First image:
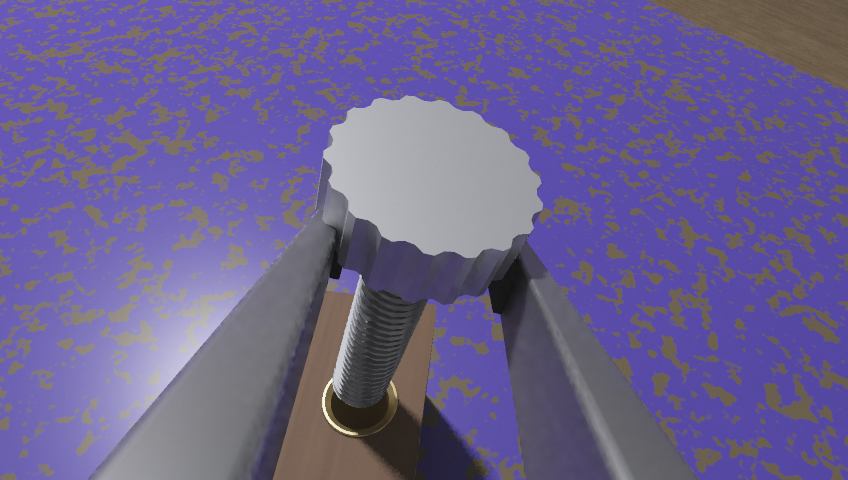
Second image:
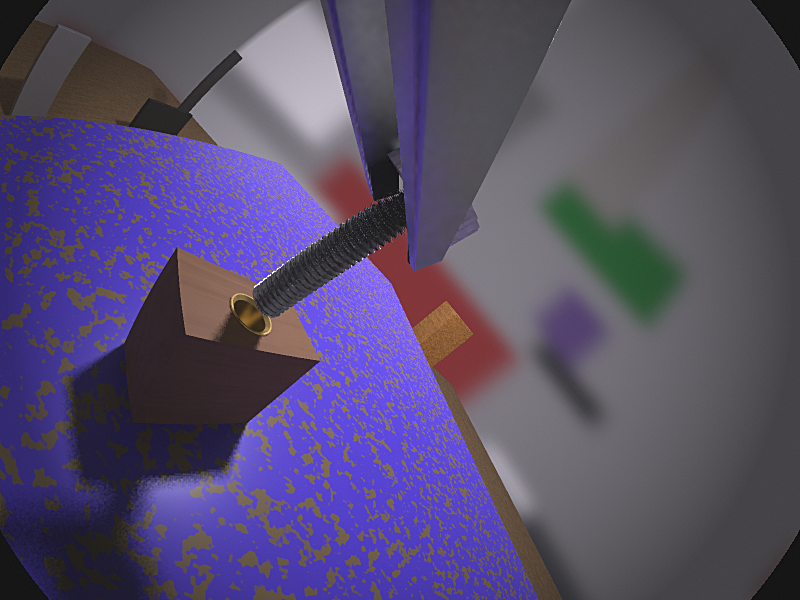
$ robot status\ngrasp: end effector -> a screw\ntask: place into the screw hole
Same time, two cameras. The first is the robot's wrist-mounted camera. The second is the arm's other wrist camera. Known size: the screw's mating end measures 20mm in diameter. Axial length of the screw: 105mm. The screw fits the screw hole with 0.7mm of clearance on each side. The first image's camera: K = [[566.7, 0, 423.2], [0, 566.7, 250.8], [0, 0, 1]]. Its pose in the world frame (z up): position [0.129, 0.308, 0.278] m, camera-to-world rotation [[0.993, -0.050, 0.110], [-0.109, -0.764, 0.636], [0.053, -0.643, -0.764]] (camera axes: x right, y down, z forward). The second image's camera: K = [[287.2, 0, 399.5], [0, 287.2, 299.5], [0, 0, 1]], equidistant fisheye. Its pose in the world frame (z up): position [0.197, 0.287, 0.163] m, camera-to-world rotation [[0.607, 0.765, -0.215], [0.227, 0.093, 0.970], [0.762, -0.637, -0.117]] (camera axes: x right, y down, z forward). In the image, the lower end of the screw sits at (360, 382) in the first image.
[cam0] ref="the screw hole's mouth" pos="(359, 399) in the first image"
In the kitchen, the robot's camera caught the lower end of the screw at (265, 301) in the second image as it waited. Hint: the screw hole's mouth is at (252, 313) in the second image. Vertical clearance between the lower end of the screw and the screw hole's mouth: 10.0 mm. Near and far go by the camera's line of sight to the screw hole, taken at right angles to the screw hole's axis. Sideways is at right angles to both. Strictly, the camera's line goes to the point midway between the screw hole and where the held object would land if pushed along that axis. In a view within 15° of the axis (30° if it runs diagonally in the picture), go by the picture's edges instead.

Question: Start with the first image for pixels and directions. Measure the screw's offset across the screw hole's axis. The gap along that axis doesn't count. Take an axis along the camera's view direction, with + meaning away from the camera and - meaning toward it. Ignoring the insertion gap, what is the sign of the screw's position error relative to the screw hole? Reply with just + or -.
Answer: +
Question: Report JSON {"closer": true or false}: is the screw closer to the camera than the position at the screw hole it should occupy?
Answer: {"closer": false}
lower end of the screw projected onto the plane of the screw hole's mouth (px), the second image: (254, 314)
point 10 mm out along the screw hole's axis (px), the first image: (358, 386)
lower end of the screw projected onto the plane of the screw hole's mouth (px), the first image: (360, 395)
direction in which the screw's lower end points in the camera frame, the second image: [-0.85, 0.49, 0.20]
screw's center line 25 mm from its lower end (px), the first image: (372, 348)
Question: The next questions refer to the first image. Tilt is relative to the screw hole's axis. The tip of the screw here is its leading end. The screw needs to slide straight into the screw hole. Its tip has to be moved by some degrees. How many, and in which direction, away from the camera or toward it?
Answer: 2.8 degrees, toward the camera.
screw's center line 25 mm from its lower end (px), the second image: (300, 276)
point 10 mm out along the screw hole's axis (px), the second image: (263, 300)
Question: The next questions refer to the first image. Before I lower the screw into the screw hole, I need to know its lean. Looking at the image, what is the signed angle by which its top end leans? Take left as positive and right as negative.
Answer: -10.7°
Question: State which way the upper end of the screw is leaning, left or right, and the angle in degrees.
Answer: Right, 10.7 degrees
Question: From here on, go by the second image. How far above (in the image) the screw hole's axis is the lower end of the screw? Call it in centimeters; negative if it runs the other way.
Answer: -0.11
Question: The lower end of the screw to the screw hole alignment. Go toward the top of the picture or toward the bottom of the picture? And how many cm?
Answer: 0.11 cm up
